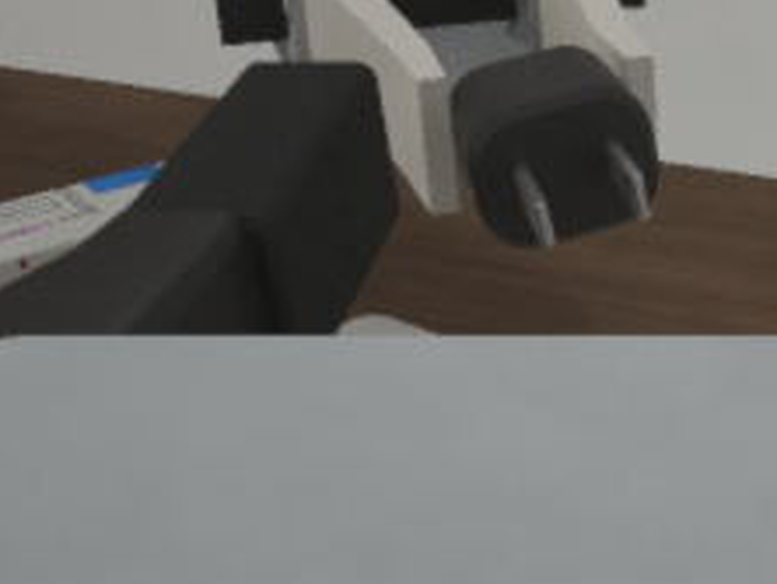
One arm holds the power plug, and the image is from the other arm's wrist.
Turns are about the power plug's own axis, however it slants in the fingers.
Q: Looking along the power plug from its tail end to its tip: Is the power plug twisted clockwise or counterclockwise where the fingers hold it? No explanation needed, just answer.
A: Clockwise
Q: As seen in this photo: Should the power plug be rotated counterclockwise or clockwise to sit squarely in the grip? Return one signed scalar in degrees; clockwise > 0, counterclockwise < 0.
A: 9
